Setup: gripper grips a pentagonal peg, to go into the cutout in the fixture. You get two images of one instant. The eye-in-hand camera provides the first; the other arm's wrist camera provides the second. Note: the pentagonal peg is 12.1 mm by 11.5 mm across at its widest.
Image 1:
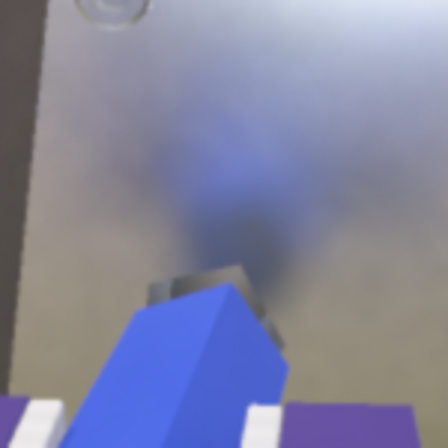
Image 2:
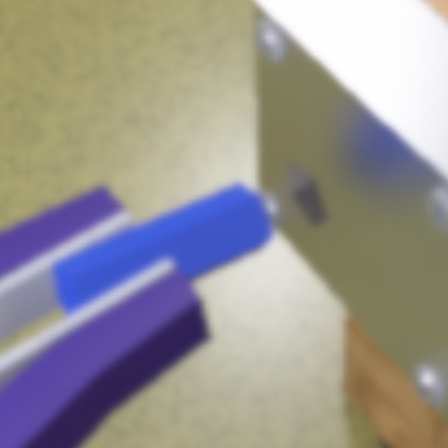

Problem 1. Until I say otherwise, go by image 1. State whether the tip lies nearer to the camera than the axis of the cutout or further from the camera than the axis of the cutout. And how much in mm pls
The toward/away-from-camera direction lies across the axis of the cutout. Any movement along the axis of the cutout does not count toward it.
nearer, 2.8 mm

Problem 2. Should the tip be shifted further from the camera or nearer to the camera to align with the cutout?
further

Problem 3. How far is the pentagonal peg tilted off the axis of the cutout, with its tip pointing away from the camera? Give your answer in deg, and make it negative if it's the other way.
0.9

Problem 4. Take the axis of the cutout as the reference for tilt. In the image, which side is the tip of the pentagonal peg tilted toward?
Right

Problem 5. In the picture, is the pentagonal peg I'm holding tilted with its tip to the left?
No

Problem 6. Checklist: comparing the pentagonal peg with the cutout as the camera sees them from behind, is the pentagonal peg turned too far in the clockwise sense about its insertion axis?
No
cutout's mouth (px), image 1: x=207, y=337
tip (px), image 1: x=204, y=363
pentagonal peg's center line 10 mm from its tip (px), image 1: x=179, y=424
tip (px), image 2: x=255, y=215
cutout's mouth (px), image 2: x=307, y=195
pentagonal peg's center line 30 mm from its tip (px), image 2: x=86, y=291
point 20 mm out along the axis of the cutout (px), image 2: x=205, y=247
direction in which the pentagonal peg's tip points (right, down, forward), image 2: [0.82, -0.30, 0.49]
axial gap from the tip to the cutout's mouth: 11.0 mm
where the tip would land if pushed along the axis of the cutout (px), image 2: x=310, y=188
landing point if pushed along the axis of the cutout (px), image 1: x=222, y=305

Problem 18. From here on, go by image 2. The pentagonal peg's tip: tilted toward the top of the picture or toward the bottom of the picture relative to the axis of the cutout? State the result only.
down
